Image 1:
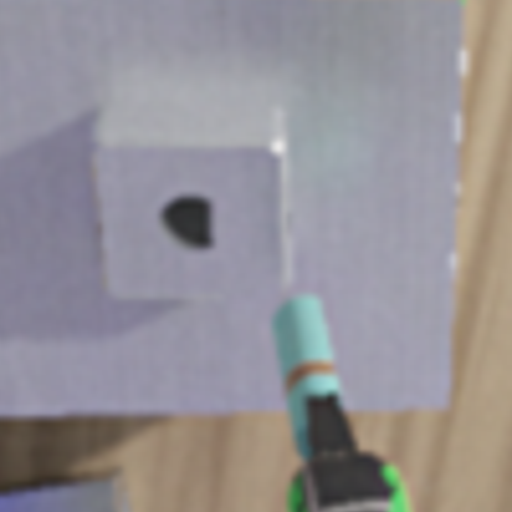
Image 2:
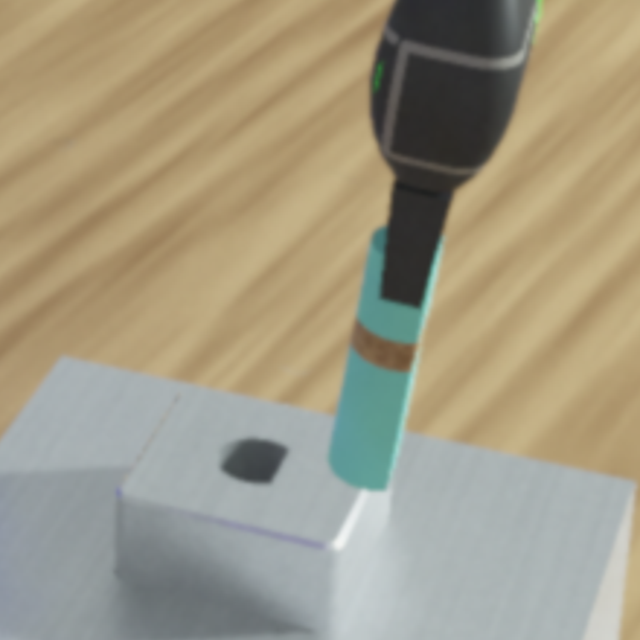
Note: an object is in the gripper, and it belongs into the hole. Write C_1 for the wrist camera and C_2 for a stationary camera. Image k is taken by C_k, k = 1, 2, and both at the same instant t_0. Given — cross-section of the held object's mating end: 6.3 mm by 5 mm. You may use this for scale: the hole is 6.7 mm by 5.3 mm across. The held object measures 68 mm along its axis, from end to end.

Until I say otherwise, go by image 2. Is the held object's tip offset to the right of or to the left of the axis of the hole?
right

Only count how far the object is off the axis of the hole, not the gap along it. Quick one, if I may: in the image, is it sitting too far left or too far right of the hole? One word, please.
right

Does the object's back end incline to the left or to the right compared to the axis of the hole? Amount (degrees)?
right, 6 degrees

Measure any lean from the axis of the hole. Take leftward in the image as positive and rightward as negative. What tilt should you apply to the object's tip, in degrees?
-6°

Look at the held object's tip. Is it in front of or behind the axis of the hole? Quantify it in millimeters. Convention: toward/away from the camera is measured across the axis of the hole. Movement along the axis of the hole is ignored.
in front, 9.8 mm

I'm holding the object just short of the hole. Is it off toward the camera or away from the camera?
It's off toward the camera.

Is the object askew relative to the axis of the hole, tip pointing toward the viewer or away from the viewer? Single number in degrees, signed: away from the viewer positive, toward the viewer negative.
2

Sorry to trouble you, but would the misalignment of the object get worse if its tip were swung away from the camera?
Yes

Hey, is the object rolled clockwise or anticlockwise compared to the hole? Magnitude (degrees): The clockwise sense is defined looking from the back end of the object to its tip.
anticlockwise, 5 degrees

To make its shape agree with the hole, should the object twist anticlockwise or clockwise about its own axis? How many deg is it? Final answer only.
clockwise, 5 degrees
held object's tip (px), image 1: (302, 320)
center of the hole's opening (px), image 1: (192, 223)
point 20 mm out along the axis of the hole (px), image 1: (183, 335)
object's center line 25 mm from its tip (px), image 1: (335, 474)
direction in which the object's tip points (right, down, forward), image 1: [-0.25, -0.60, 0.76]
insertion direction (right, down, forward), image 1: [-0.14, -0.60, 0.79]
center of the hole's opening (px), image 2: (257, 460)
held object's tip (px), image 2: (368, 467)
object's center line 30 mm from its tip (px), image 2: (438, 128)
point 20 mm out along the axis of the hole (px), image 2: (266, 246)
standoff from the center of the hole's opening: 6.7 mm
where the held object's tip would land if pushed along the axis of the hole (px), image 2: (363, 541)
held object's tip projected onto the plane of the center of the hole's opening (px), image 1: (302, 284)

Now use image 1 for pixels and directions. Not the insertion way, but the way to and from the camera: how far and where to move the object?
6.7 mm closer to the camera
